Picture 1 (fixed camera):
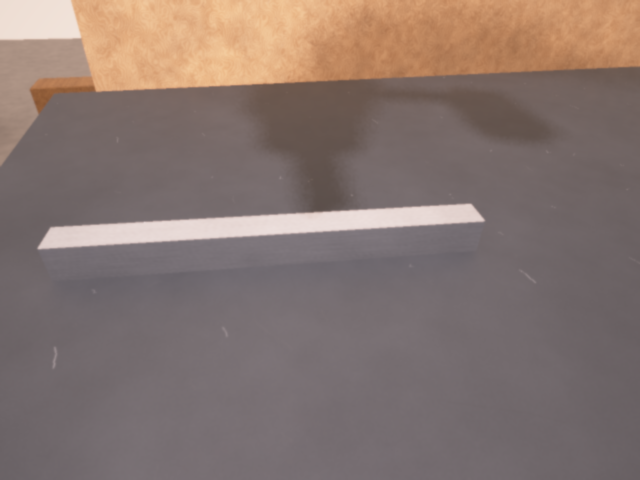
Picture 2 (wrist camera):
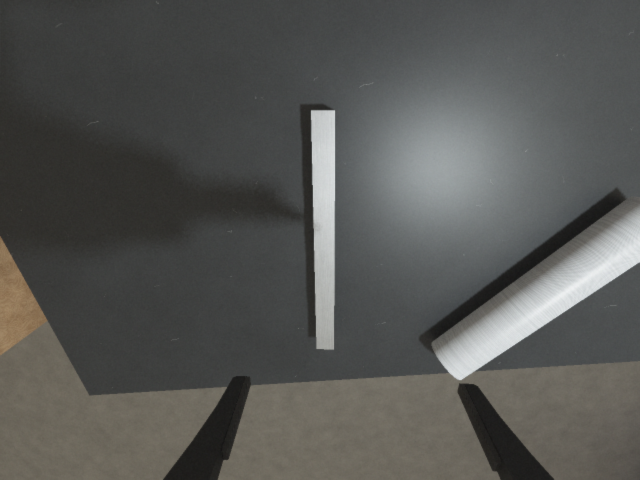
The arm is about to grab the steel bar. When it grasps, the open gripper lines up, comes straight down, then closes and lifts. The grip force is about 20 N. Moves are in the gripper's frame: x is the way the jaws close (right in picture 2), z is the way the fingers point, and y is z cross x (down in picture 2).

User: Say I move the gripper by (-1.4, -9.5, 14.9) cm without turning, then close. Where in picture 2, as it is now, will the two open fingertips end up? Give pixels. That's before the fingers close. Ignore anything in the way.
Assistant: (270, 113) and (382, 114)

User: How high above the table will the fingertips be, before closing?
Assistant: 0.6 cm

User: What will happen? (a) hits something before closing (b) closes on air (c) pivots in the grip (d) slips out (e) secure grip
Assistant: c
